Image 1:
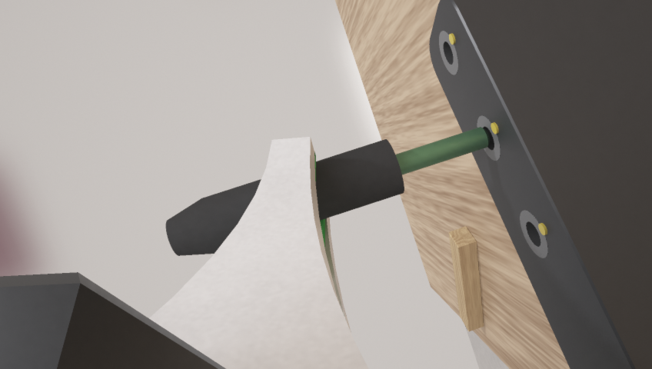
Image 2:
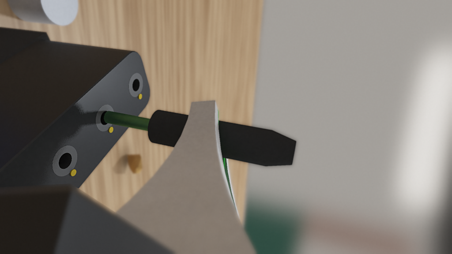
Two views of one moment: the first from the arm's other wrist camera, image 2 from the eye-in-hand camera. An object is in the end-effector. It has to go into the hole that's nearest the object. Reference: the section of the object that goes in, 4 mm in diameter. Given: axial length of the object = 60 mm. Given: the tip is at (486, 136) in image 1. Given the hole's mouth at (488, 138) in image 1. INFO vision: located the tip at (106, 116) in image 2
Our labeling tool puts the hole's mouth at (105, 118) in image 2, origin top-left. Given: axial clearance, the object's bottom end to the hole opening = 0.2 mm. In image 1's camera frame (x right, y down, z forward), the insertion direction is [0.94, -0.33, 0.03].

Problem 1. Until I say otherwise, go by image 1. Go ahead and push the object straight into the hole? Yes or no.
Yes. It's lined up and straight, so slide it straight in.
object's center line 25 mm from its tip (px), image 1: (357, 178)
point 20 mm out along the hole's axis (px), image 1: (386, 173)
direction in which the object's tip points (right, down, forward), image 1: [0.95, -0.31, 0.04]
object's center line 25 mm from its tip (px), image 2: (177, 130)
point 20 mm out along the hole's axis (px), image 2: (160, 129)
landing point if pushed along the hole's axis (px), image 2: (106, 116)
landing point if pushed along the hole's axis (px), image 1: (487, 136)
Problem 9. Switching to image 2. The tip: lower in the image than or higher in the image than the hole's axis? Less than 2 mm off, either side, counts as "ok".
ok
